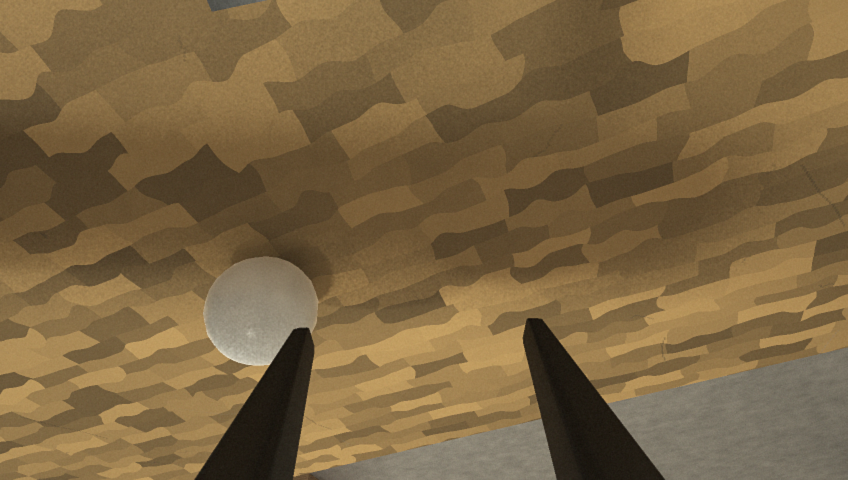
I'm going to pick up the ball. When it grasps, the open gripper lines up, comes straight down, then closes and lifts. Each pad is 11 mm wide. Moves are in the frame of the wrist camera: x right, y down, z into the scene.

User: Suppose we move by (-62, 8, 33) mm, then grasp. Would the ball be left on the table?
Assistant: Yes.

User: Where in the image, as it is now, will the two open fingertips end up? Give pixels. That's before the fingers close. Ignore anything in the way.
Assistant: (156, 339) and (322, 332)

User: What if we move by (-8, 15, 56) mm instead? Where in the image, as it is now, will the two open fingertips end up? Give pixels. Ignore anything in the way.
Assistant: (330, 342) and (471, 336)
